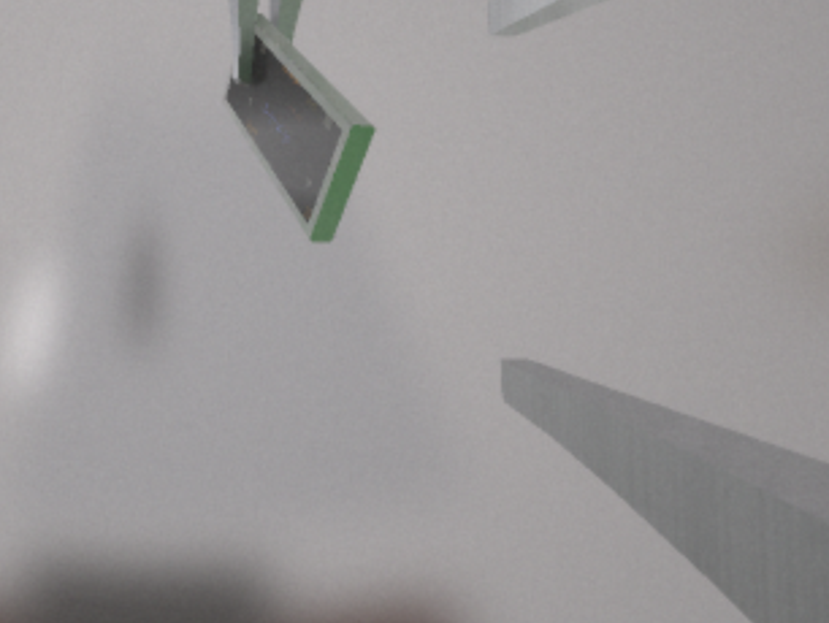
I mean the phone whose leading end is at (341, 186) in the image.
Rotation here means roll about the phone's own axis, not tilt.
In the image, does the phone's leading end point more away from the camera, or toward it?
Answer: Toward
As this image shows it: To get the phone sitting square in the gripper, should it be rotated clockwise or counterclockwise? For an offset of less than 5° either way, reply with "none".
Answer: Clockwise
